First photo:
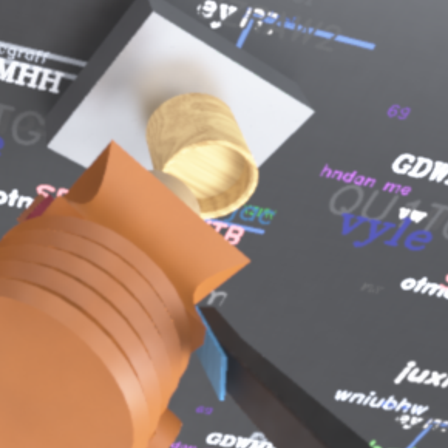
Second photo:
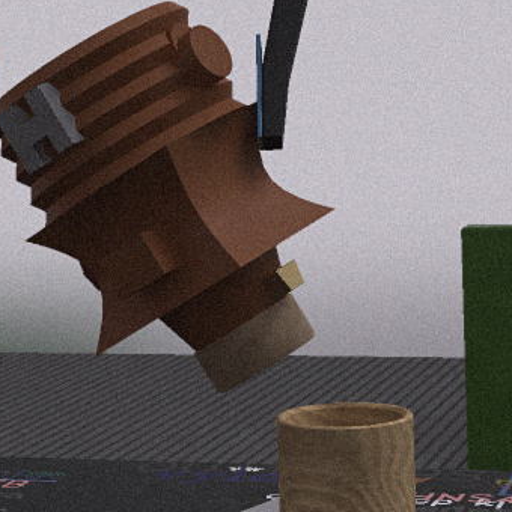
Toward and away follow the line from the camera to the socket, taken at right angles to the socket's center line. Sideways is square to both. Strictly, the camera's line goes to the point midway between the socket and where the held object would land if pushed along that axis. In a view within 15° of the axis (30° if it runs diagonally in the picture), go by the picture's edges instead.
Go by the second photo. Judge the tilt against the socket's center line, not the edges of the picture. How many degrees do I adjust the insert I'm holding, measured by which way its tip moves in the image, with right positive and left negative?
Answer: -29.7°
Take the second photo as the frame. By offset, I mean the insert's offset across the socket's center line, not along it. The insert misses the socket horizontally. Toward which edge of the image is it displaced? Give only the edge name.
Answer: left
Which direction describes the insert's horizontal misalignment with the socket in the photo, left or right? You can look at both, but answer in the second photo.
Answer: Left
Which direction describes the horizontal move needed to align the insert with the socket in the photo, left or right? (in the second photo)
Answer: Right
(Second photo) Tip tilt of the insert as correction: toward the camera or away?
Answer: As correction, the tip should be tilted 5.4° away from the camera.
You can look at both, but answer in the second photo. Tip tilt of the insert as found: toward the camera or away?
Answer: As found, the tip is tilted 5.4° toward the camera.
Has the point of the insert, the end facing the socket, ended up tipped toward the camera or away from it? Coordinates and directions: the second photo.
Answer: Toward the camera
